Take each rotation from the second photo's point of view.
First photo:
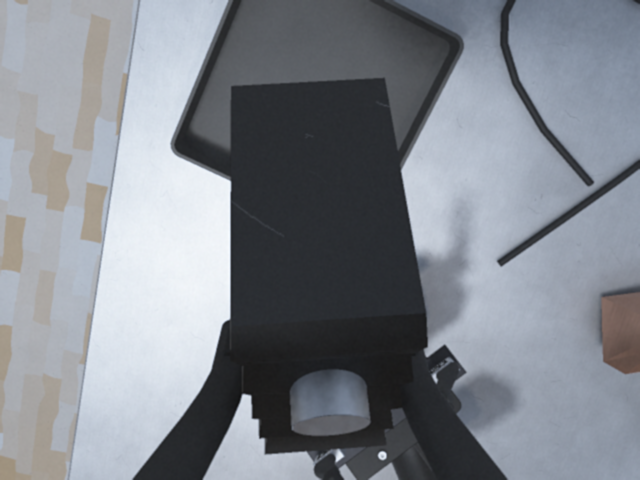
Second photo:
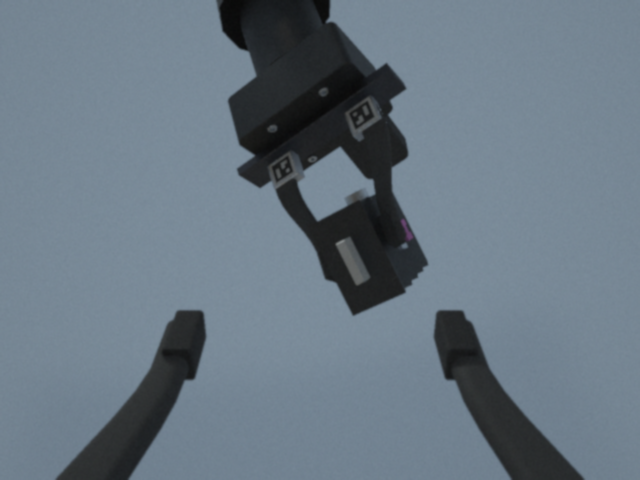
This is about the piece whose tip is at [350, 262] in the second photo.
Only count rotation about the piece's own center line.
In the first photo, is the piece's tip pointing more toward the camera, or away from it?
away

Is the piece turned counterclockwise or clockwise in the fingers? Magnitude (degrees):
clockwise, 4.2°

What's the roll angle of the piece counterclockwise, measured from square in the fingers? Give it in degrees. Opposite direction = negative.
-4.2
